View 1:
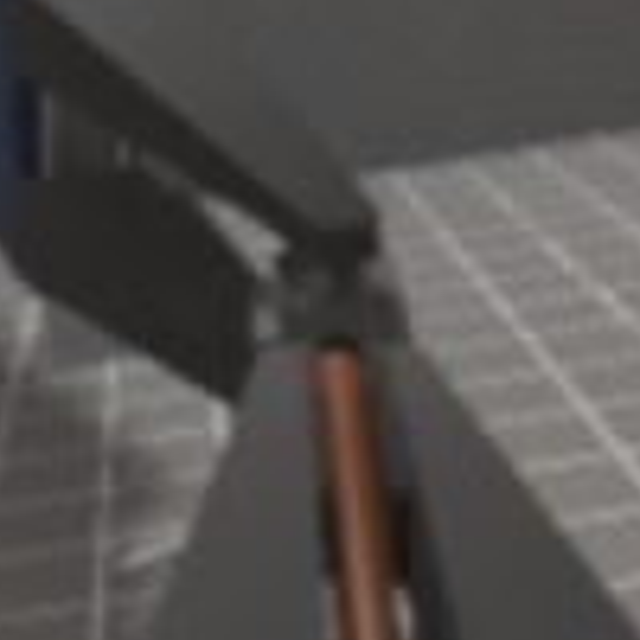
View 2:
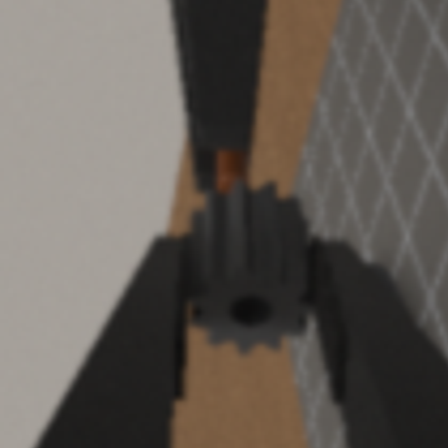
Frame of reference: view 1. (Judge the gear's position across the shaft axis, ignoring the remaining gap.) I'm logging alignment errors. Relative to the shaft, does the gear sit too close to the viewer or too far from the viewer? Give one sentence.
It sits too far from the viewer.
